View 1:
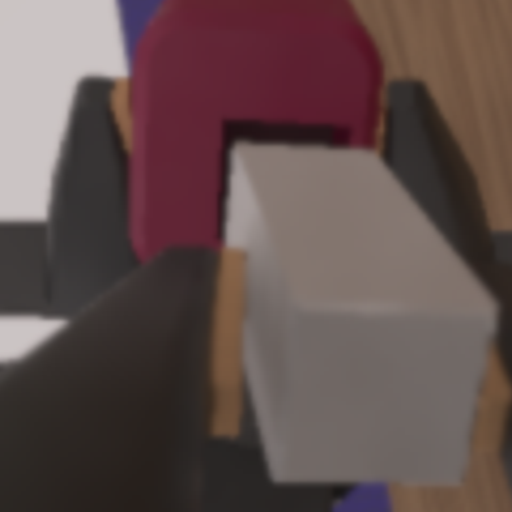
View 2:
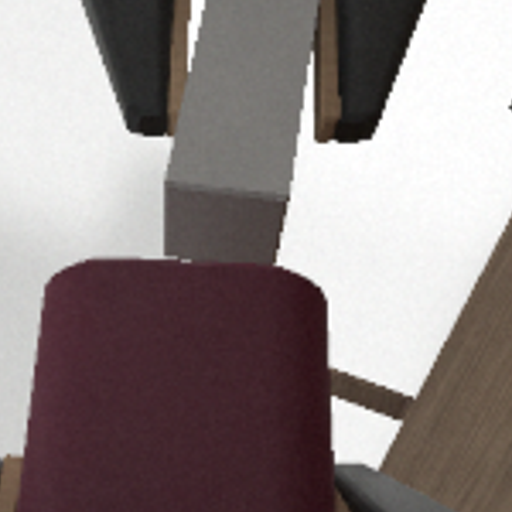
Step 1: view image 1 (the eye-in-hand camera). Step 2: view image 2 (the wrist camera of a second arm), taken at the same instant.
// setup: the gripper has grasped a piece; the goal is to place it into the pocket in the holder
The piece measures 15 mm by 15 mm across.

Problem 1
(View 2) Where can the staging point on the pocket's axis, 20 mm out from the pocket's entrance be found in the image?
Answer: [215, 193]
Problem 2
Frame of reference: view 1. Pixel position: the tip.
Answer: [296, 211]
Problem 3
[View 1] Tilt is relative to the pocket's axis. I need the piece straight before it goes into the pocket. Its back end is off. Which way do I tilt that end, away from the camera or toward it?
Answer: Toward the camera.
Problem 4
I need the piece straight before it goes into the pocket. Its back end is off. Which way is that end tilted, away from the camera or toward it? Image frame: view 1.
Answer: Away from the camera.
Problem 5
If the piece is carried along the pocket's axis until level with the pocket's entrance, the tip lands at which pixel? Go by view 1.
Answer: [291, 170]
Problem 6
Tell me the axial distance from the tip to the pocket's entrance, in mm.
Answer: 15.5 mm
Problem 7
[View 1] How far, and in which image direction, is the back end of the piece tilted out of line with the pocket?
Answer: 7° to the right
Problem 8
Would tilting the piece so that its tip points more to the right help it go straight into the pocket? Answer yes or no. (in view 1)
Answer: yes
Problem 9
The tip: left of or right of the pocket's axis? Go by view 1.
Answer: right
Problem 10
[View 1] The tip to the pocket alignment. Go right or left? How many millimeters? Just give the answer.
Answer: left, 1.2 mm
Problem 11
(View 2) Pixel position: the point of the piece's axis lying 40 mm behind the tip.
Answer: [262, 9]
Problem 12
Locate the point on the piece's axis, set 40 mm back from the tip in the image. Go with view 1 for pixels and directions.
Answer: [383, 397]
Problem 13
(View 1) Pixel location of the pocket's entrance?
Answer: [282, 183]
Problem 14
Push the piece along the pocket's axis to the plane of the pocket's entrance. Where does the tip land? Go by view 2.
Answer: [219, 336]
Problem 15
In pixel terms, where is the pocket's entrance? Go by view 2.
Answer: [212, 328]
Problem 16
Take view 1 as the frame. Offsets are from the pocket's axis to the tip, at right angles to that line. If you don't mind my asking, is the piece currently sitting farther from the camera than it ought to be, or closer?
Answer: closer
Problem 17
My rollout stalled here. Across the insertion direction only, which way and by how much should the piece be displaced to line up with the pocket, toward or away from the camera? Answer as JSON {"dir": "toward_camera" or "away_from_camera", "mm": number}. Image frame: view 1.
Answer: {"dir": "away_from_camera", "mm": 1.6}
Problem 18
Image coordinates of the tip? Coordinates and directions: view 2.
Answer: [221, 231]
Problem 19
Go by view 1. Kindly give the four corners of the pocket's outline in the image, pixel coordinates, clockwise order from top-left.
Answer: [222, 118], [351, 125], [340, 246], [216, 239]
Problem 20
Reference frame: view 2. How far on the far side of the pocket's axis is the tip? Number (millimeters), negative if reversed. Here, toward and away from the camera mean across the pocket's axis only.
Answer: +1.8
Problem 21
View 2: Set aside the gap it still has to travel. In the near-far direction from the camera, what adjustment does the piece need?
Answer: Move it nearer the camera.
